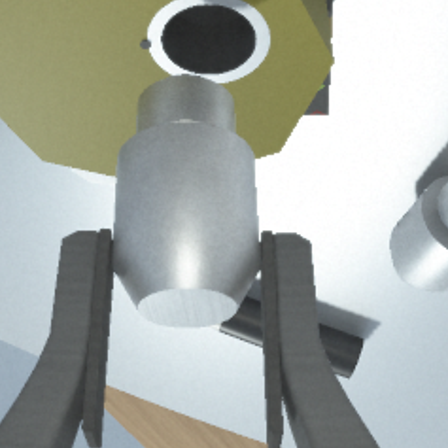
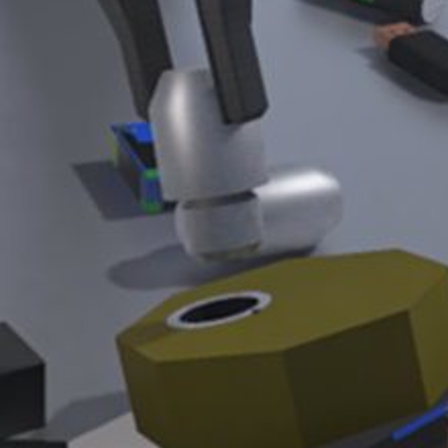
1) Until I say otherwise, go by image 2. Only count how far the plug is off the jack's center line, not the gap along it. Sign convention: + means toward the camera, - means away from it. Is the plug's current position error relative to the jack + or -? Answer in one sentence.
The error is +.
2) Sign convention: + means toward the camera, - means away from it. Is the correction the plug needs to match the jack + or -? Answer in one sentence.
The correction is -.
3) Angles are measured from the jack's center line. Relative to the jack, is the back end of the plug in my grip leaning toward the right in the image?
Yes
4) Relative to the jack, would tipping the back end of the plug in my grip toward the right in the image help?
No
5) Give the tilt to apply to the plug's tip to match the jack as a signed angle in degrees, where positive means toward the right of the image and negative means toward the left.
+3°
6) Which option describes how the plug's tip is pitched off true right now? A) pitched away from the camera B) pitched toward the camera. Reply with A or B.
B
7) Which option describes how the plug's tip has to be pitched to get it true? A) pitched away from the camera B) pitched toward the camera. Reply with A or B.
A
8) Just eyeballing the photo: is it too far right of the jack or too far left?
It's too far right.
